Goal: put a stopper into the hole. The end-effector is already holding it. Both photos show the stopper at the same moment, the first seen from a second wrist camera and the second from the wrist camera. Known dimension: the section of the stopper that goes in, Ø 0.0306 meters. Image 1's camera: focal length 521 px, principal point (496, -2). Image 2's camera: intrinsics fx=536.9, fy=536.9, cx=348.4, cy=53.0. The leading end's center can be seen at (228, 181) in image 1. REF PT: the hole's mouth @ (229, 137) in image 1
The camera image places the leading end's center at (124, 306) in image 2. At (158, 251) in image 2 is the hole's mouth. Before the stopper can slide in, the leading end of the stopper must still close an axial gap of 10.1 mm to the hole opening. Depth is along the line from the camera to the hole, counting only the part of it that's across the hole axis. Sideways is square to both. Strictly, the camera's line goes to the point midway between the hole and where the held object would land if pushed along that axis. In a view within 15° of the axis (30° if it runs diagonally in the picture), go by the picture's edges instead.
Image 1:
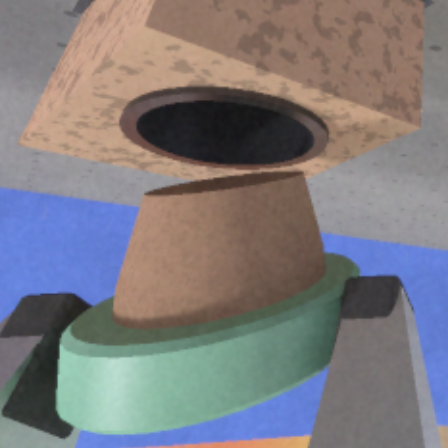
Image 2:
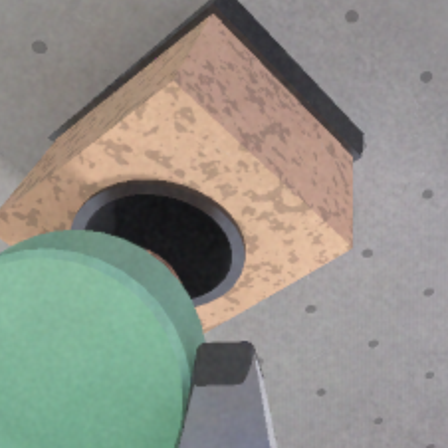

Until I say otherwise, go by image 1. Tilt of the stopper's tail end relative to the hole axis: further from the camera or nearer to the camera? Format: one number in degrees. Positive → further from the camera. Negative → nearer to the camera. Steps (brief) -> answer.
If it were straight, the stopper would be seen about 73° from end-on
It's seen about 95° from end-on
Its tail end leans 95 - 73 = 22° further from the camera, so its leading end points nearer to the camera
Final answer: 22
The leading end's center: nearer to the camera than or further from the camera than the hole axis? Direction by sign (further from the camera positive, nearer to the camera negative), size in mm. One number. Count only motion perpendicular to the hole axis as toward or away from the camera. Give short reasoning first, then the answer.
Image 1: leading end at (228, 181), hole at (229, 137)
Image 2: leading end at (124, 306), hole at (158, 251)
Let g be the gap along the axis, d the offset away from image 1's camera, and s the offset to the right in image 1
s ≈ 1.6 mm
In image 1 it looks 7.3 mm out along the axis: 0.93 g + 0.36 d = 7.3
In image 2 it looks 11.2 mm out along the axis: 0.76 g - 0.65 d - 0.04 s = 11.2
Solving: g = 10.0 mm, d = -5.6 mm
Final answer: -5.6
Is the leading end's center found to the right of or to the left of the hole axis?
right
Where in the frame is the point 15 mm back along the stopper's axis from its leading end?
(227, 275)
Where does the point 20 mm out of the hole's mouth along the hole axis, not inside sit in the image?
(200, 251)
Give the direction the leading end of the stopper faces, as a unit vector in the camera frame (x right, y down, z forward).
[-0.09, -0.98, 0.19]
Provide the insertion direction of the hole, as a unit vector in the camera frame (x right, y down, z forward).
[-0.06, -0.80, 0.60]
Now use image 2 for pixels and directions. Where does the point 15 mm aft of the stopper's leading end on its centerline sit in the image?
(85, 350)
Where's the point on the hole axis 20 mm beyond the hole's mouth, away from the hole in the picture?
(122, 339)
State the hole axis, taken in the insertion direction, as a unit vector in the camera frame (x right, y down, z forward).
[0.00, -0.45, 0.89]
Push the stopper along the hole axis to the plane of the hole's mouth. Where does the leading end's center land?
(142, 265)
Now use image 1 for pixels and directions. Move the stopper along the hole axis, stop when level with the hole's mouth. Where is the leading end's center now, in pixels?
(242, 126)
